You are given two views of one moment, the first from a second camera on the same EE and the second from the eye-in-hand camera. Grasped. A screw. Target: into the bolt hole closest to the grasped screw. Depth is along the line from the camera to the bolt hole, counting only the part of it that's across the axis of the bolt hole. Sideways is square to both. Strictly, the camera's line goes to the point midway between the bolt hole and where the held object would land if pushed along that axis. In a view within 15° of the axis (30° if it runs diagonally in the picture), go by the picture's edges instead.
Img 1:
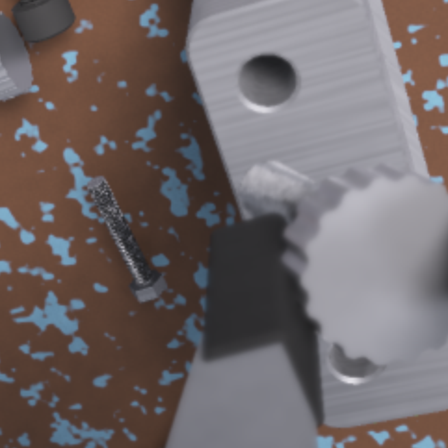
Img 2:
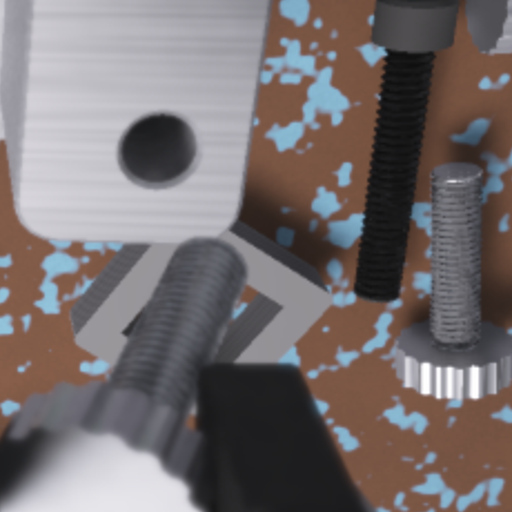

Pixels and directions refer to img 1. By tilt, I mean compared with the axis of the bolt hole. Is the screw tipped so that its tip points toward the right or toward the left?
Its tip points toward the left.
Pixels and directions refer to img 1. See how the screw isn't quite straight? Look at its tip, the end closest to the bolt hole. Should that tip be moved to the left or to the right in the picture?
Right
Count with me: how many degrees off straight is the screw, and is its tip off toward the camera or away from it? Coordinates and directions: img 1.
17 degrees, away from the camera.
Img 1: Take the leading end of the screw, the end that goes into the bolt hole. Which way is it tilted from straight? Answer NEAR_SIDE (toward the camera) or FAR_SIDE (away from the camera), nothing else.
FAR_SIDE
